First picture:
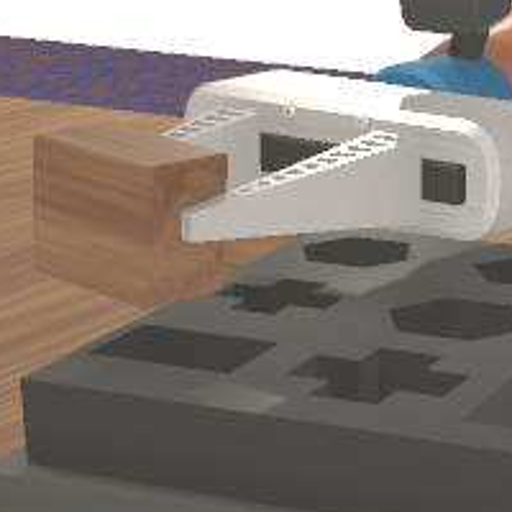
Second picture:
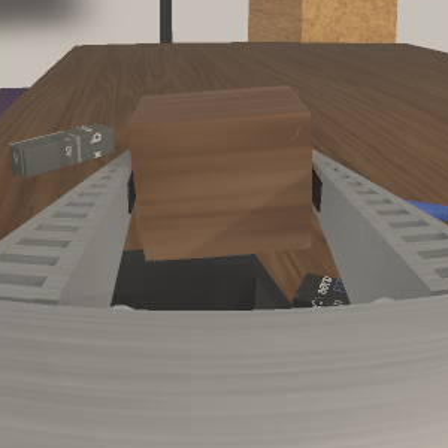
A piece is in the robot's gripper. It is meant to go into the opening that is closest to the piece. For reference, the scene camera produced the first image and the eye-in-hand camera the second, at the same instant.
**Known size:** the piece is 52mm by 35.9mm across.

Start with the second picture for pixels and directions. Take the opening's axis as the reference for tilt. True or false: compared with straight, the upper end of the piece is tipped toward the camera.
True

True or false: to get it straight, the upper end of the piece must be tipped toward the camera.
False

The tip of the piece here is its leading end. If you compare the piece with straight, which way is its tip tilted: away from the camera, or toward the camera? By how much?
Away from the camera, 1.9 degrees

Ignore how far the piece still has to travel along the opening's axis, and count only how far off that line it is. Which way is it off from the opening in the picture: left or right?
Right

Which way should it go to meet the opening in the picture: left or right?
Left

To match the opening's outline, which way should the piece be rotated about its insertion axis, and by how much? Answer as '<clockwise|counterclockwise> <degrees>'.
counterclockwise 14.1

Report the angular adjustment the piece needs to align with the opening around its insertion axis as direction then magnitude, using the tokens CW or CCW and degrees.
CCW 14.1

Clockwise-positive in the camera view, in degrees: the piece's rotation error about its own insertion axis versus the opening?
14.1°

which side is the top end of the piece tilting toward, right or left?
left

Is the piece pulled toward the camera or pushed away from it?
pushed
